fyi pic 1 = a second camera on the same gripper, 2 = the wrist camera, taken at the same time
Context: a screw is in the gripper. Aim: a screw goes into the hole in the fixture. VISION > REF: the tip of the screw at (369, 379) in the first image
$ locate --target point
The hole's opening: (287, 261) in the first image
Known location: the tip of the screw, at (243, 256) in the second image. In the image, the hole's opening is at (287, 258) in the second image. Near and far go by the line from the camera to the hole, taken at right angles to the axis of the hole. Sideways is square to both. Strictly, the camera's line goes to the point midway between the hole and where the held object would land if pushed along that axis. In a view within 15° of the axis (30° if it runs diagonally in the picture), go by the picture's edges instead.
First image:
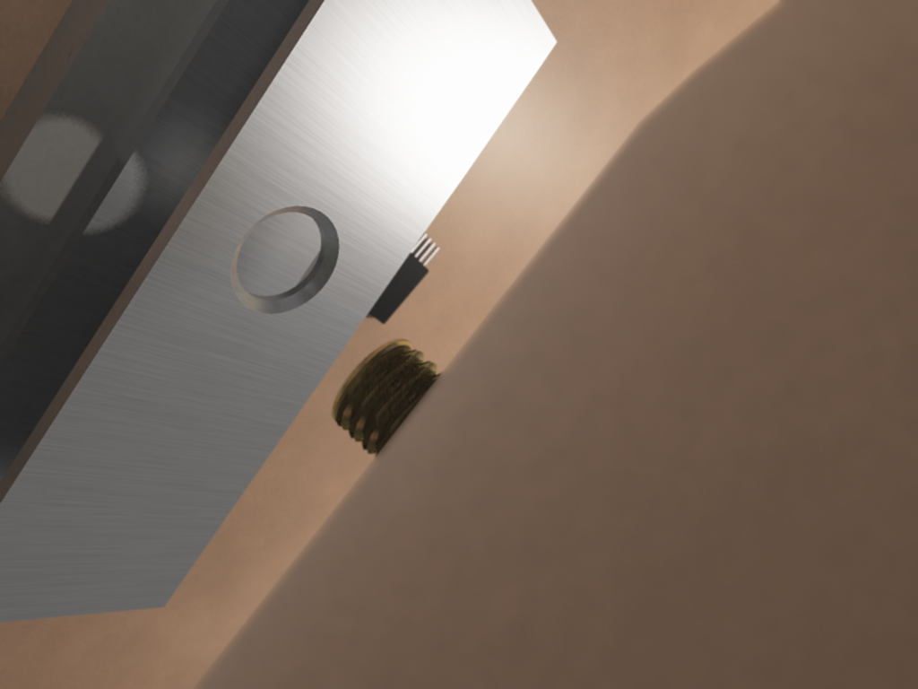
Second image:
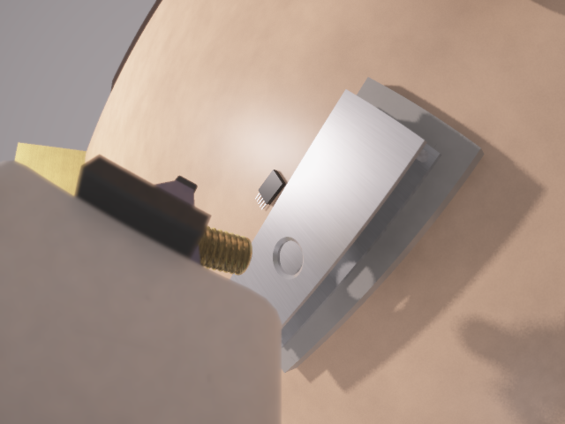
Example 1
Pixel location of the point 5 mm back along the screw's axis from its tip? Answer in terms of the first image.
(394, 401)

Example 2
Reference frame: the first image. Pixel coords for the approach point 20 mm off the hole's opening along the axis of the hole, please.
(354, 324)

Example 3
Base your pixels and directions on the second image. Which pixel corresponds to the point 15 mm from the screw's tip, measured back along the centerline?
(208, 247)

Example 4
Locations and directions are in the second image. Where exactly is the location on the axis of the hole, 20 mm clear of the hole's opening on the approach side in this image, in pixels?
(255, 260)

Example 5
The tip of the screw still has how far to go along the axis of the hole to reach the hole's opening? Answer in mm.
29.3 mm

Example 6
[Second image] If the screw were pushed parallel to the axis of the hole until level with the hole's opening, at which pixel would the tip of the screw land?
(293, 253)

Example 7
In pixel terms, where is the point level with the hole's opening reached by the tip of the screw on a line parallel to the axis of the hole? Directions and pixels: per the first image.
(269, 279)

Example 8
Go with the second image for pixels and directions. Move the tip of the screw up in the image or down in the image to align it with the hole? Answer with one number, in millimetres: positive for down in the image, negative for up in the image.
2.0

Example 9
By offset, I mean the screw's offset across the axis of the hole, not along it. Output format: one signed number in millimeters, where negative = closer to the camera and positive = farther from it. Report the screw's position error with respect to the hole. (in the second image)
-3.7

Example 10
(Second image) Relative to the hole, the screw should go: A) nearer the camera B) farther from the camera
B

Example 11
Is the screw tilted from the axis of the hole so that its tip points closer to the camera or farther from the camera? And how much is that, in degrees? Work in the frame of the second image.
Closer, 10°

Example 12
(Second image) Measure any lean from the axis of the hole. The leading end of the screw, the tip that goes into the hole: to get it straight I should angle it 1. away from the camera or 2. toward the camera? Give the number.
1

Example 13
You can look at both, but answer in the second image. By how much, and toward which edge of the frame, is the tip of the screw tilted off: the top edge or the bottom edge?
14° toward the bottom edge

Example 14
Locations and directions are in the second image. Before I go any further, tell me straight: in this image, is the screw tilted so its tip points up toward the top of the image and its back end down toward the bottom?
No

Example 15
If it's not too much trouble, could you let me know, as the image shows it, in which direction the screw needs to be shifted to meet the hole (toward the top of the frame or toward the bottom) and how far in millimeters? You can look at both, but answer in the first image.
Toward the top of the frame, 4.2 mm
